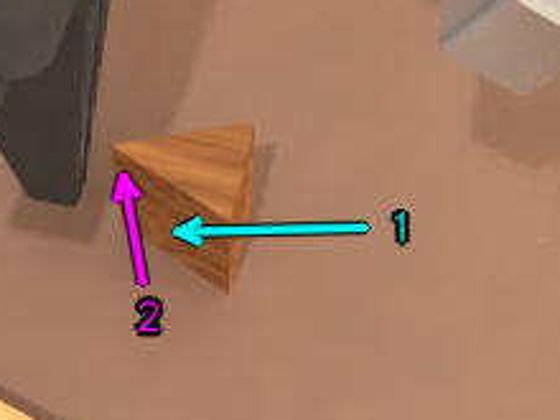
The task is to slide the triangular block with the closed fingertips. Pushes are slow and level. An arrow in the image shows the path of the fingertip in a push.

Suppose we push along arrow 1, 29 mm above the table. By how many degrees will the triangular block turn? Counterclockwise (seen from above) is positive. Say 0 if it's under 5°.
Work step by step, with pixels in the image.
The push goes from [365, 227] to [178, 231].
In the image, it goes mostly left.
The center of mass is at [199, 202]. Projected to the push's height, it's at [199, 182].
The push's line passes below the center of mass.
Pushing left, below the center of mass, turns it clockwise.
Answer: -55
